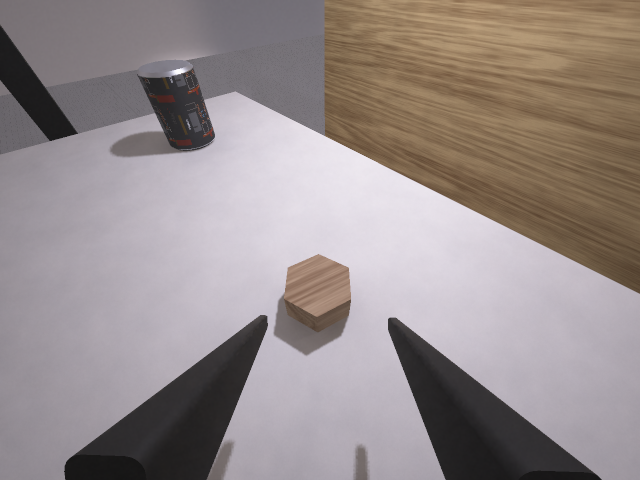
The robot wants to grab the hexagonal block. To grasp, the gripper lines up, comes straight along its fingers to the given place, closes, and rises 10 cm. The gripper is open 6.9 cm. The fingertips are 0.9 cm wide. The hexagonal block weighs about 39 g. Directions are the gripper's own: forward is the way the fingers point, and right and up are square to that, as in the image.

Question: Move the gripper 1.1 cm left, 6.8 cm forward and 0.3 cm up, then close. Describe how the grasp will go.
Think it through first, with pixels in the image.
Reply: Open fingertips: [273, 282] and [355, 283]
Their height above the table: 2.3 cm
Way in: clear.
The fingers overlap it by 1.1 cm from their tips.
Width at the pads: 5.1 cm
Once gripped, the pads press on it head-on.
Weight: about 39 g
Center of mass: [318, 291]
The pads can hold that.
Answer: It's held firmly, and lifts cleanly.

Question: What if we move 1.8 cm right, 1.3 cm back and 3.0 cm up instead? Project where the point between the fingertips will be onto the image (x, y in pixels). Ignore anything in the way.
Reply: [362, 278]

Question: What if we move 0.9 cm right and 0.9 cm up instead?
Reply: [343, 307]

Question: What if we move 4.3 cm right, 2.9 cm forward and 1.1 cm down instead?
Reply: [389, 319]

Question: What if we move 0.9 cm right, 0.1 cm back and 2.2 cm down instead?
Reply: [342, 359]
